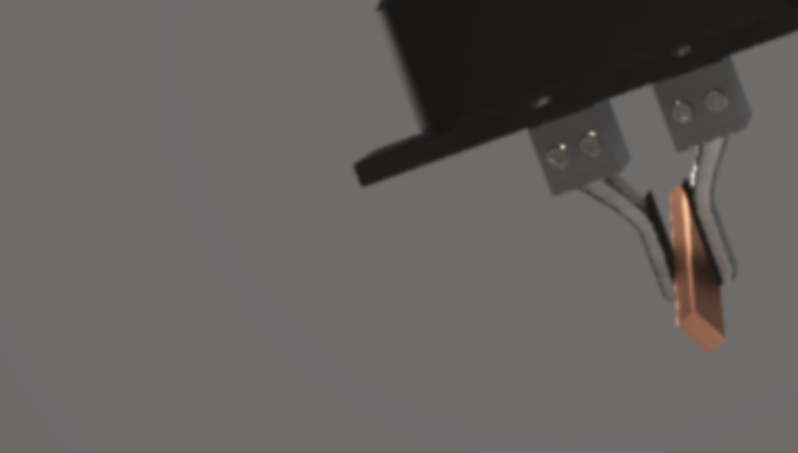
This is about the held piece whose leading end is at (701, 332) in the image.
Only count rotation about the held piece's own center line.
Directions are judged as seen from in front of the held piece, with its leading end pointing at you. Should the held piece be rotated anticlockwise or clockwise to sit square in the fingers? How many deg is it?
22 degrees clockwise
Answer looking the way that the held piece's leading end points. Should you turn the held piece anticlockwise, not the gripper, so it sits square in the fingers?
Yes
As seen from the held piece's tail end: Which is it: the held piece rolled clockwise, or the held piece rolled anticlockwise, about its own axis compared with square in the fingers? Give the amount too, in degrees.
22 degrees clockwise
